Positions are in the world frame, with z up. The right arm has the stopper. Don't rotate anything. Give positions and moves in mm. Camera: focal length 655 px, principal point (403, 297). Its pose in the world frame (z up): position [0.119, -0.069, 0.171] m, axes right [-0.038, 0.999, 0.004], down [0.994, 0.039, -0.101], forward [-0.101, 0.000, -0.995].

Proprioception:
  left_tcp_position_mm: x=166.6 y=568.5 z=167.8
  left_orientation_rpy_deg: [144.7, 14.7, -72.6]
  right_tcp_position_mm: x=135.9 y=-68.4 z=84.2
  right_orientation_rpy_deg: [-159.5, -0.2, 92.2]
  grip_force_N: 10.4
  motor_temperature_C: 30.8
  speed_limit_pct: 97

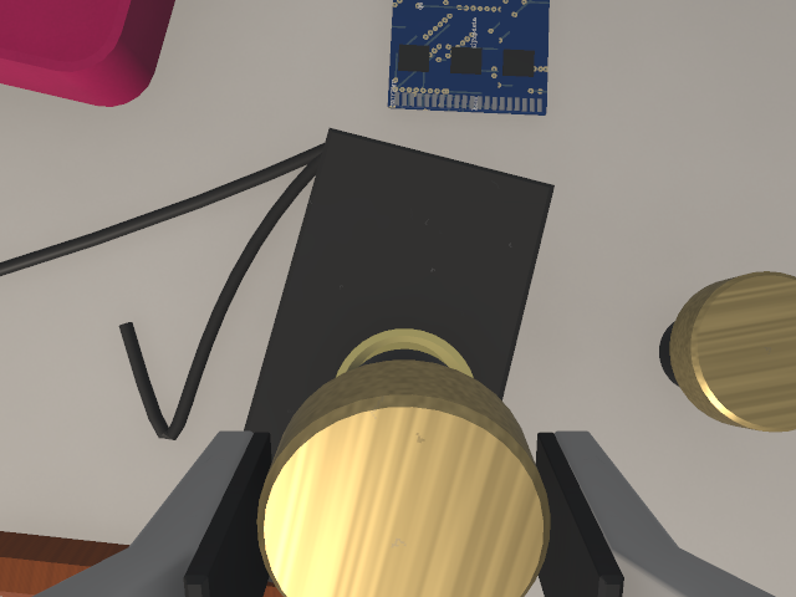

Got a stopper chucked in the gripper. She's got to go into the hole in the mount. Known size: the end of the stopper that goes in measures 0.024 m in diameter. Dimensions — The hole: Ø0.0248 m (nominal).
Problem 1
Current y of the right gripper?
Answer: -68.4

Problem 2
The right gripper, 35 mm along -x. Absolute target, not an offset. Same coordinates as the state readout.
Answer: x=100.9 y=-68.4 z=84.2

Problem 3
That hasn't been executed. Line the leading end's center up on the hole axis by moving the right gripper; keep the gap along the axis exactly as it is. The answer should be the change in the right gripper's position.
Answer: x=-0.1 y=0.2 z=0.0
